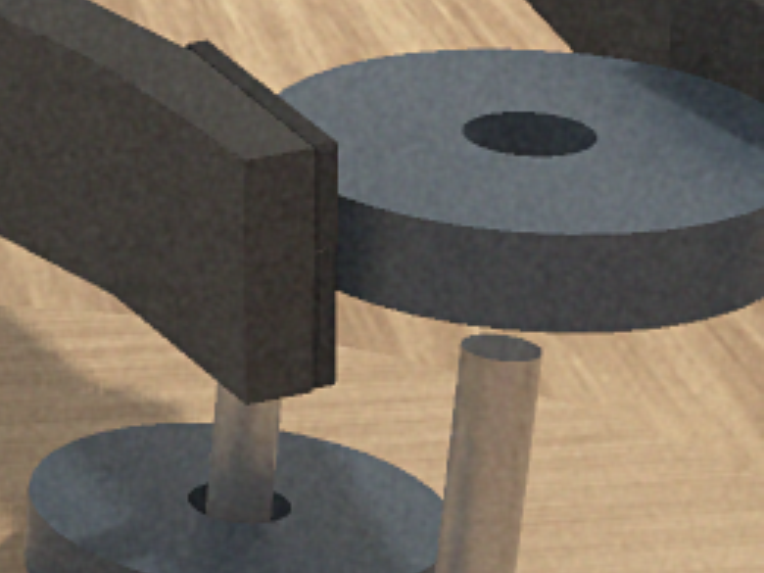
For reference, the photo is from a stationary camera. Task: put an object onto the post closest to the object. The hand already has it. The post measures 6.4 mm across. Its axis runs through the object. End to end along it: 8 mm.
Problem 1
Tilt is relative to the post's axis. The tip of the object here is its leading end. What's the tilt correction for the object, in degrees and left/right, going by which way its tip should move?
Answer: 2° left

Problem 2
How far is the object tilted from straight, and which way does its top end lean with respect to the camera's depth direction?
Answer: 5 degrees, top end toward the camera

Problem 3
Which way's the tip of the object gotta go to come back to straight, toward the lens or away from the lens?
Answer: Toward

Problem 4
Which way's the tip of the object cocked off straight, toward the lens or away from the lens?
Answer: Away
